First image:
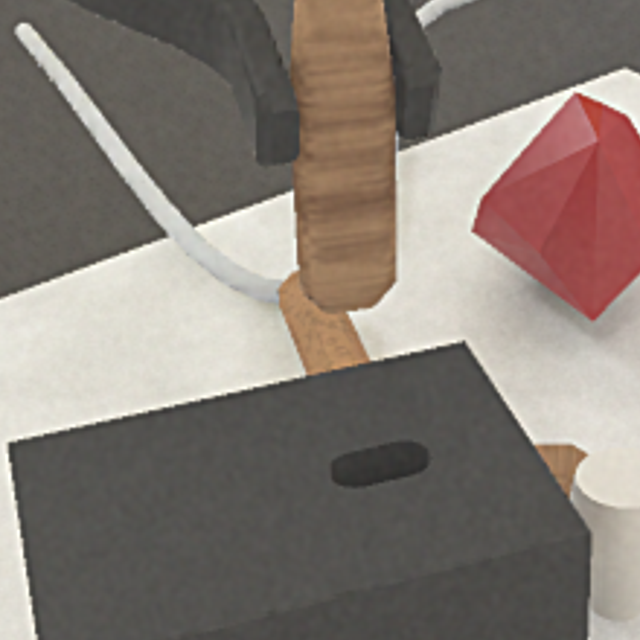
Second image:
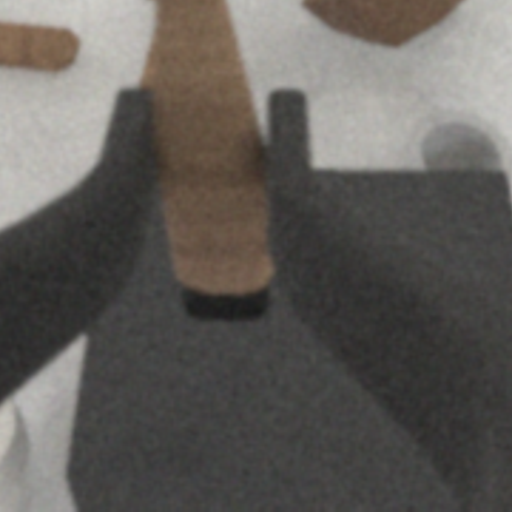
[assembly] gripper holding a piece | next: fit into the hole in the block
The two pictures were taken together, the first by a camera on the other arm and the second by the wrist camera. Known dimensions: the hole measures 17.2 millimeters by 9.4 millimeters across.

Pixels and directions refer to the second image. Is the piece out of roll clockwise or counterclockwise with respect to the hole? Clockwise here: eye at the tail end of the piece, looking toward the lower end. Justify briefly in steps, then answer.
Across its lower end, its midline runs from (196, 276) to (254, 279)
Matched to the hole, that would run from (196, 278) to (254, 278)
So it's rolled about 3° clockwise
Answer: clockwise
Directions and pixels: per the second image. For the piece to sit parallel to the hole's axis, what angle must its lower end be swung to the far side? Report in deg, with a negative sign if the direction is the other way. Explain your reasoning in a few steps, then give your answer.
Lower end at (225, 278)
50 mm back along its center line: (200, 79)
If it were straight, that would be at (217, 79)
The difference has a component of 1.1 px to the far side
At about 6.32 px/mm, that's 1.1 / 6.32 = 0.2 mm
Its tail end leans asin(0.2 / 50) = 0° that way
Answer: 0
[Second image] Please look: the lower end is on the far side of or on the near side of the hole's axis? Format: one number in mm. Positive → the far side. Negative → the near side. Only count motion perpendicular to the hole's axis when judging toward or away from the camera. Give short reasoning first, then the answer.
The second image: lower end at (225, 278), hole at (226, 295)
The first image: lower end at (348, 303), hole at (379, 463)
Let g be the gap along the axis, d the offset away from the second image's camera, and s the offset to the right in the second image
s ≈ -0.1 mm
In the second image it looks 2.5 mm out along the axis: 0.45 g + 0.89 d = 2.5
In the first image it looks 25.5 mm out along the axis: 0.78 g - 0.59 d - 0.2 s = 25.5
Solving: g = 25.2 mm, d = -9.9 mm
Answer: -9.9
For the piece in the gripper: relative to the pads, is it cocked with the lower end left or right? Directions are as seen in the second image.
right
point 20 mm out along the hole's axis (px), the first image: (372, 362)
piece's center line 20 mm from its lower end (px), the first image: (345, 189)
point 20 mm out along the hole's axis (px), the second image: (224, 237)
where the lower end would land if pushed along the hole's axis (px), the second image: (228, 351)
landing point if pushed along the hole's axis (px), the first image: (359, 430)
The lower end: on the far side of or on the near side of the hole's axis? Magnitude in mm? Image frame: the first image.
9.3 mm to the far side
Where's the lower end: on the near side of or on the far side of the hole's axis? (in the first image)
far side
